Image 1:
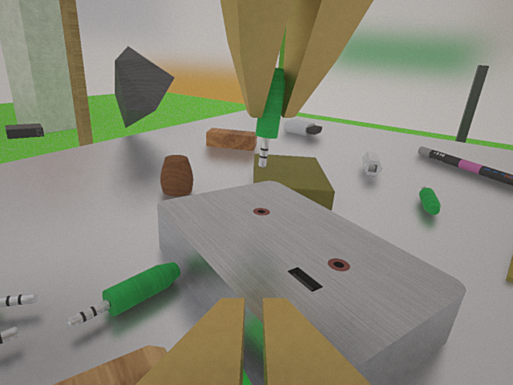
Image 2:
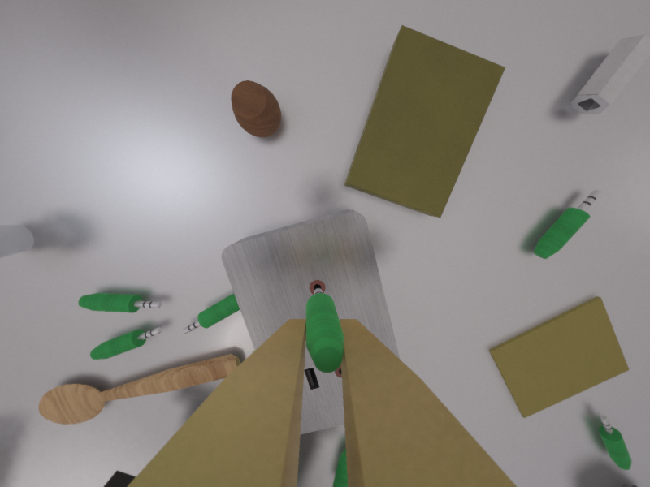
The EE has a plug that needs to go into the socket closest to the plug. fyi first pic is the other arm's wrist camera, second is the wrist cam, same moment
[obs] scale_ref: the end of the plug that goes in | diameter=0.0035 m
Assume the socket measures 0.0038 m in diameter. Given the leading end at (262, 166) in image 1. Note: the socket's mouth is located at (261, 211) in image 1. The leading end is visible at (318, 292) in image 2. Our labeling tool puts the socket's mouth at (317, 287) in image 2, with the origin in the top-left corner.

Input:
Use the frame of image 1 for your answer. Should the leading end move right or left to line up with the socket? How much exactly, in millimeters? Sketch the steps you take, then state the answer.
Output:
Leading end at (262, 166), socket at (261, 211)
Gap along the axis ≈ 20.0 mm
Pushed straight in, it lands at (258, 206)
Its miss has a component of 3.0 px left
Scale that way ≈ 2.13 px/mm
Offset = 3.0 / 2.13 = 1.4 mm
So: right, 1.4 mm
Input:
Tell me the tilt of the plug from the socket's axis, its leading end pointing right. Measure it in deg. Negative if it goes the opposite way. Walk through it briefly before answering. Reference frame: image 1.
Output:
Leading end at (262, 166)
30 mm back along its center line: (271, 98)
If it were straight, that would be at (267, 98)
The difference has a component of 4.4 px right
At about 2.36 px/mm, that's 4.4 / 2.36 = 1.9 mm
Its tail end leans asin(1.9 / 30) = 4° that way, so its leading end points left
So: -4
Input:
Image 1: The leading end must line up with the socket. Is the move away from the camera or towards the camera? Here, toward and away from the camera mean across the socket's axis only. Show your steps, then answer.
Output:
Image 1: leading end at (262, 166), socket at (261, 211)
Image 2: leading end at (318, 292), socket at (317, 287)
Let g be the gap along the axis, d the offset away from image 1's camera, and s the offset to the right in image 1
s ≈ -1.4 mm
In image 1 it looks 20.5 mm out along the axis: 0.9 g + 0.44 d = 20.5
In image 2 it looks 1.6 mm out along the axis: 0.36 g - 0.89 d + 0.29 s = 1.6
Solving: g = 19.9 mm, d = 5.8 mm
So: towards
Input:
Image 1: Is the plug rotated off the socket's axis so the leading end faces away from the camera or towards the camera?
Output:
towards
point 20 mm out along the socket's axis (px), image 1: (264, 170)
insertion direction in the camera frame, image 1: [-0.07, 0.92, 0.39]
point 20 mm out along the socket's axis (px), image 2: (316, 305)
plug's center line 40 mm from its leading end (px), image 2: (327, 353)
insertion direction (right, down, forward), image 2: [-0.01, -0.19, 0.98]
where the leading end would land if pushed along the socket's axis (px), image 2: (319, 276)
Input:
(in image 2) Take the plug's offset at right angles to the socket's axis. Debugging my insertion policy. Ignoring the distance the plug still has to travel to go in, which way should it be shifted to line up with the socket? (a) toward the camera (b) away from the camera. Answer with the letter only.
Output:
b
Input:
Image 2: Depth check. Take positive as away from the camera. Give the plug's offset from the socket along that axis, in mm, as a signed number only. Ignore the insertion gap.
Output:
-6.0
